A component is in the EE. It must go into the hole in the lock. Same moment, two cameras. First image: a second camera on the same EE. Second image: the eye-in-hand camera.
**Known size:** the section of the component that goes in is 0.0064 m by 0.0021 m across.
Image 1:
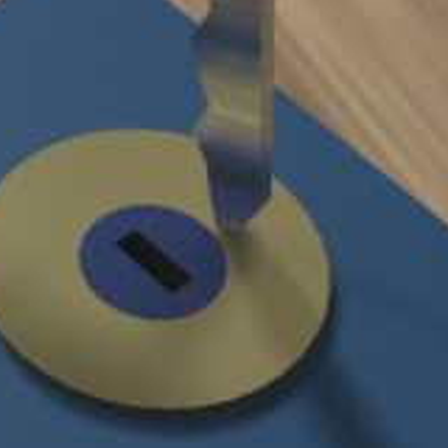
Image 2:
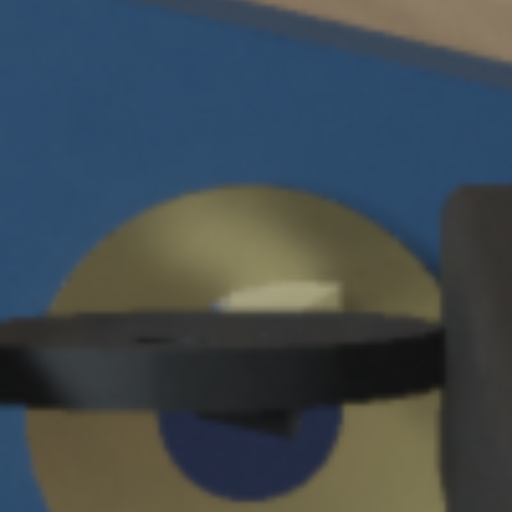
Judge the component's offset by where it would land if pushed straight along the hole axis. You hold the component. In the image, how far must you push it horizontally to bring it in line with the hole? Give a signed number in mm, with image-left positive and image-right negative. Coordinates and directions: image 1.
+5.8 mm
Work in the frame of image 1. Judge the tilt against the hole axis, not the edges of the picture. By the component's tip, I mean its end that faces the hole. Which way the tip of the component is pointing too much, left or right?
It points too much to the right.
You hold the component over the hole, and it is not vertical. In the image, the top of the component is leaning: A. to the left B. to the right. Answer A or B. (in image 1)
A
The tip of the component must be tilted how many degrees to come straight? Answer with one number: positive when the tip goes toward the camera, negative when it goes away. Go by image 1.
-8°
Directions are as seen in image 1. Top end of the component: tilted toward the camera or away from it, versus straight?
Away
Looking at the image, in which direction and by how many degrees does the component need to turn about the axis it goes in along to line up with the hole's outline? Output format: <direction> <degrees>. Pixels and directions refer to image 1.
clockwise 15
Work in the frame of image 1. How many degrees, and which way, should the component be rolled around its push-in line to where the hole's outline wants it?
15° clockwise.
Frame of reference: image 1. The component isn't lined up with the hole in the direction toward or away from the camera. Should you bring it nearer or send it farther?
Nearer
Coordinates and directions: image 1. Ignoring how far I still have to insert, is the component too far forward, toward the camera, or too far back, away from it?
It's too far back.
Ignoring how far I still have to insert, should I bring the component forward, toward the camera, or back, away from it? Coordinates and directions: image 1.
I should bring it forward.
